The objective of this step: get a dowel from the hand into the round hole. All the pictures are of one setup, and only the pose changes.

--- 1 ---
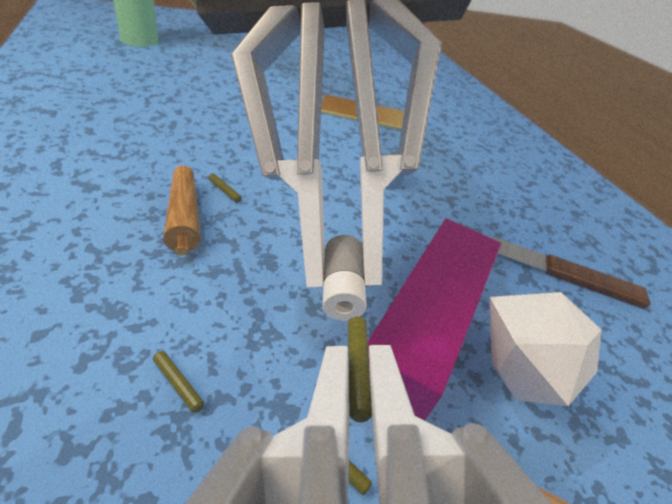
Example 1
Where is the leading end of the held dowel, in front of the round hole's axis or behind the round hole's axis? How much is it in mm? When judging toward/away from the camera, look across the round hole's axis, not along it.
In front, 7.0 mm
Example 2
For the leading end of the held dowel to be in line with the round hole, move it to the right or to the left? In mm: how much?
Left, 4.9 mm
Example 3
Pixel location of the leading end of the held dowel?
x=356, y=320
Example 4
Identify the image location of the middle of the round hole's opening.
x=344, y=307
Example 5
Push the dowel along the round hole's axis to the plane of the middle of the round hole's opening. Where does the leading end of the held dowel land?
x=356, y=296

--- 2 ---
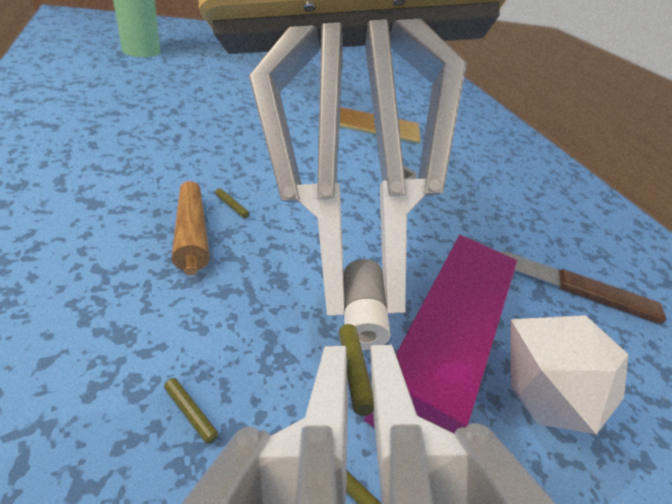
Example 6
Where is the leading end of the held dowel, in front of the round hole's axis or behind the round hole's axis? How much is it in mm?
In front, 6.9 mm
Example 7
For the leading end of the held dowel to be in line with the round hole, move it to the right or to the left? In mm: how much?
Right, 7.8 mm
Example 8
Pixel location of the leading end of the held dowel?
x=347, y=329
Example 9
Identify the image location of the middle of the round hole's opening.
x=367, y=337
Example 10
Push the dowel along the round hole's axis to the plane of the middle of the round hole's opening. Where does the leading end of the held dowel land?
x=347, y=327

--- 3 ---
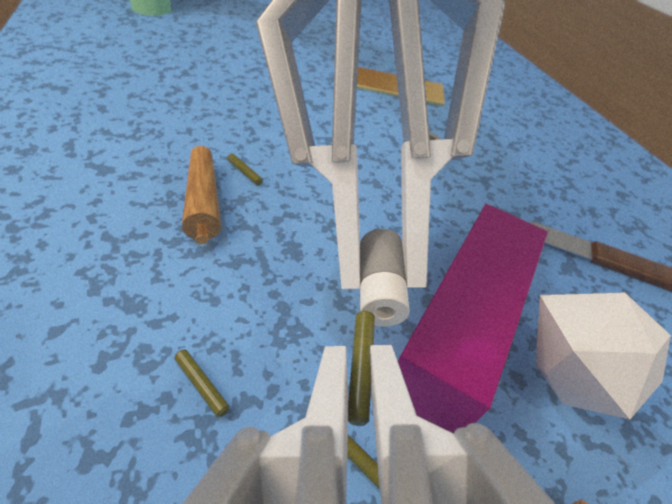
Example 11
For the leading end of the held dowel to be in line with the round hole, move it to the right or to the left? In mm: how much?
Right, 7.2 mm
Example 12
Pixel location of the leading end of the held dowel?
x=365, y=314
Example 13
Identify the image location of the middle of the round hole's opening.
x=384, y=313
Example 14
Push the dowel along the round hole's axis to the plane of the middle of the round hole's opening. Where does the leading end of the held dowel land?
x=365, y=313

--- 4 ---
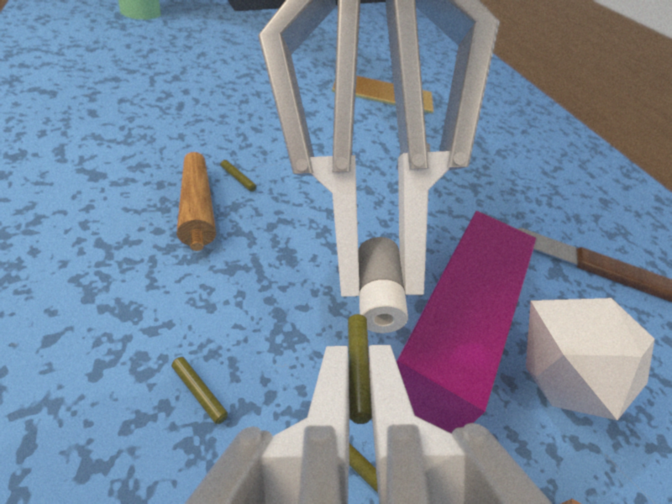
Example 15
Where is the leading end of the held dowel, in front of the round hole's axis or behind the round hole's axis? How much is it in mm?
In front, 2.4 mm
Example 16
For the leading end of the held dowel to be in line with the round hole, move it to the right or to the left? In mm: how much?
Right, 10.1 mm
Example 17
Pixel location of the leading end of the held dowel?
x=357, y=318
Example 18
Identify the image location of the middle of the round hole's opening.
x=384, y=320
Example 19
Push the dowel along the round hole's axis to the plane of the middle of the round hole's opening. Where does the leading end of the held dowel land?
x=357, y=317

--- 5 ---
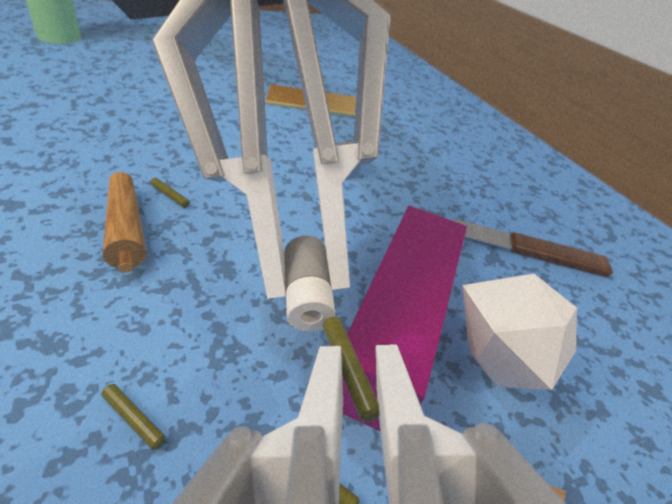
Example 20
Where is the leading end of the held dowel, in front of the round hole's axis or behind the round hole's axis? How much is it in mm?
Behind, 1.6 mm
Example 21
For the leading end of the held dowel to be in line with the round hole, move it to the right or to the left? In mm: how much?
Left, 7.0 mm
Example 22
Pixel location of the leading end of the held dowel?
x=330, y=321
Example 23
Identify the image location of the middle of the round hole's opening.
x=311, y=317
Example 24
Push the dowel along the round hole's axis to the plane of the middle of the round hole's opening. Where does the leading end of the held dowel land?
x=330, y=317

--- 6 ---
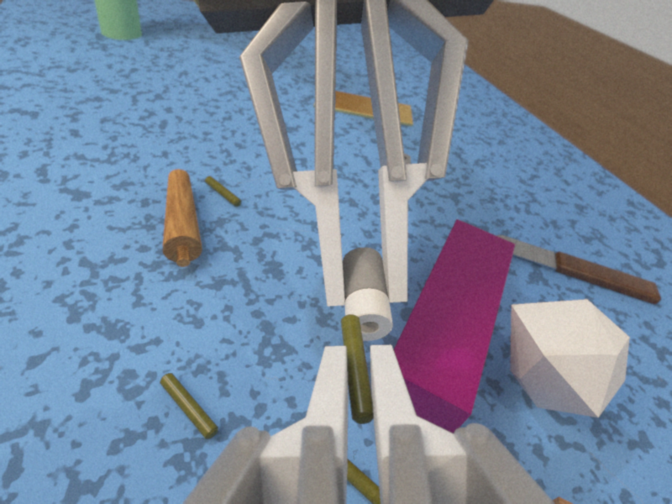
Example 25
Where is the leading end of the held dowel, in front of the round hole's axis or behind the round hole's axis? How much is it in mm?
In front, 7.6 mm
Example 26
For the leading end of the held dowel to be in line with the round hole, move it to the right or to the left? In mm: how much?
Right, 7.2 mm
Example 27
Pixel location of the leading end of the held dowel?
x=349, y=318
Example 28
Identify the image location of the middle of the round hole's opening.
x=369, y=327
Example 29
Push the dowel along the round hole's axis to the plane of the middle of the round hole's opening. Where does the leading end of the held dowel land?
x=349, y=317

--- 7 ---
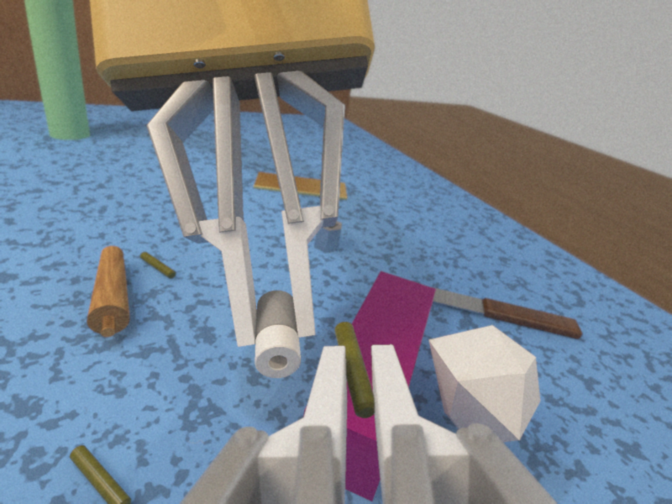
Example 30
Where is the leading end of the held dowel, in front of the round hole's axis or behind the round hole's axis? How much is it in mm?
In front, 14.5 mm
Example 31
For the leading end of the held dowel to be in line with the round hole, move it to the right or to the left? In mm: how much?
Left, 27.1 mm
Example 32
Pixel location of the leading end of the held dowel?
x=343, y=327
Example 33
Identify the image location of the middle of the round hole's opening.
x=278, y=362
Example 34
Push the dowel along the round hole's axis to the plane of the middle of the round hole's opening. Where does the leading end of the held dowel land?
x=343, y=326

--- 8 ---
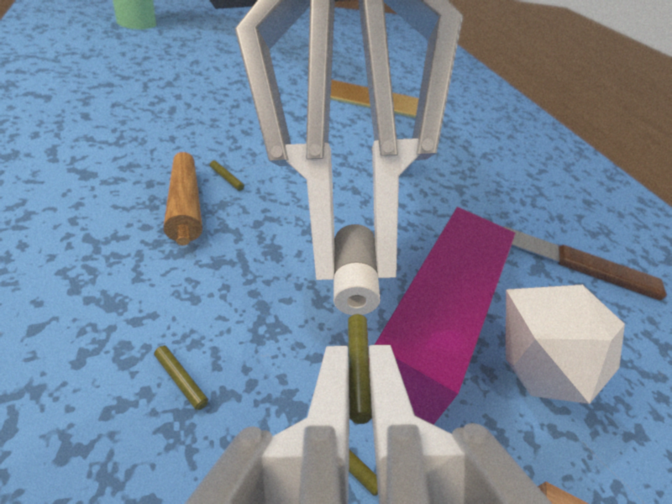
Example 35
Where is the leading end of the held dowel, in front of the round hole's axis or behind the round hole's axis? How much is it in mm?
0.0 mm
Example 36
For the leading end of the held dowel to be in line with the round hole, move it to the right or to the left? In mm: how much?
0.0 mm
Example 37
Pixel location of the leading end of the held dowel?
x=357, y=318
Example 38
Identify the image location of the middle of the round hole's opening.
x=356, y=301
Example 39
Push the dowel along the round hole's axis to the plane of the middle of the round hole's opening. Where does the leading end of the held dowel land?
x=356, y=301
